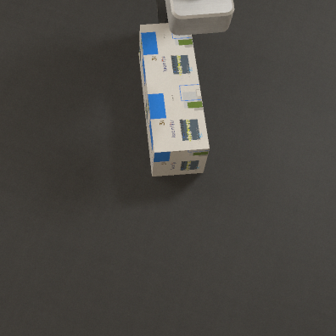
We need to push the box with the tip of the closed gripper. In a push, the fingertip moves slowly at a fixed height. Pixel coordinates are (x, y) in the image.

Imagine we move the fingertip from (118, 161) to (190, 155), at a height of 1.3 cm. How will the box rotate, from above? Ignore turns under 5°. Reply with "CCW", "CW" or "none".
CCW
